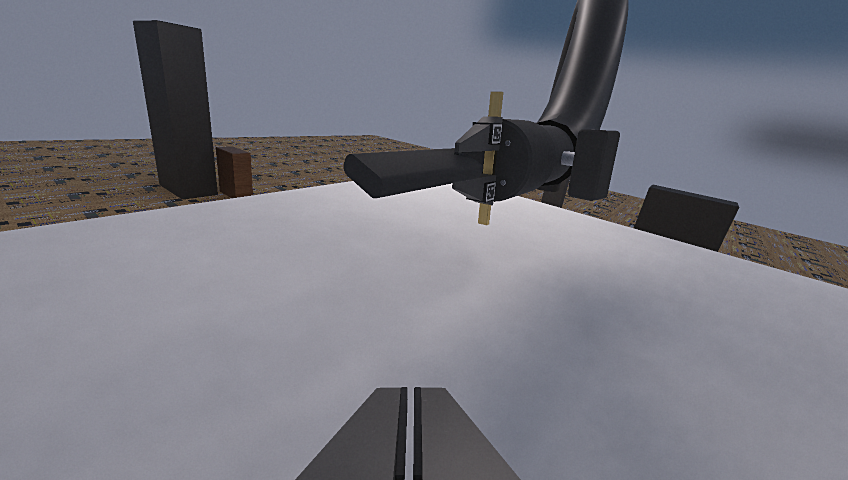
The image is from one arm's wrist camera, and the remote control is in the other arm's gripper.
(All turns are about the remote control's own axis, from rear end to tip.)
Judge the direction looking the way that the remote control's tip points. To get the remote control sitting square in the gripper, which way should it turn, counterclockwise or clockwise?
Clockwise
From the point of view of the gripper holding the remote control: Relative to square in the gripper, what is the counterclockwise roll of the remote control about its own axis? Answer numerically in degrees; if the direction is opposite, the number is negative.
26
